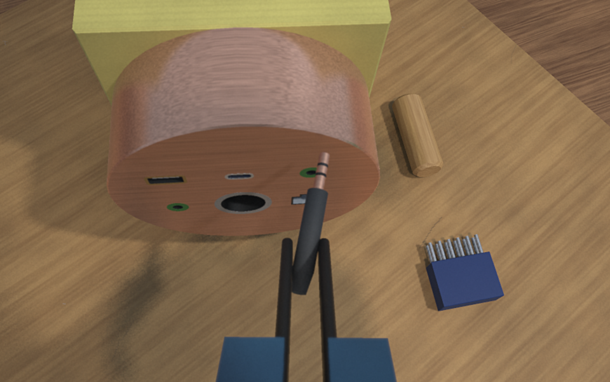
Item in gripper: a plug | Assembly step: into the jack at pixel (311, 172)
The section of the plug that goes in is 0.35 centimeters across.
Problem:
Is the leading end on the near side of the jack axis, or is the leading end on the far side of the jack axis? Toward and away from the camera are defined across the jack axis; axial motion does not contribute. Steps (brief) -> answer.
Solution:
Leading end at (324, 153), jack at (311, 172)
Gap along the axis ≈ 4.1 mm
Pushed straight in, it lands at (323, 142)
Its miss has a component of 28.4 px to the near side
Scale that way ≈ 1.26 px/mm
Offset = 28.4 / 1.26 = 22.5 mm
Answer: Near side
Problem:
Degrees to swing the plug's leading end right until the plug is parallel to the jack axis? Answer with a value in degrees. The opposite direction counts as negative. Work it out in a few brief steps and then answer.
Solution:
Leading end at (324, 153)
30 mm back along its center line: (309, 239)
If it were straight, that would be at (334, 240)
The difference has a component of 24.9 px left
At about 3.23 px/mm, that's 24.9 / 3.23 = 7.7 mm
Its tail end leans asin(7.7 / 30) = 15° that way, so its leading end points right
Answer: -15
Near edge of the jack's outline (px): (311, 170)
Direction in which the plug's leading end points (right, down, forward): [0.18, -0.91, 0.38]
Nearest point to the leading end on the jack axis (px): (312, 182)
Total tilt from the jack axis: 15°
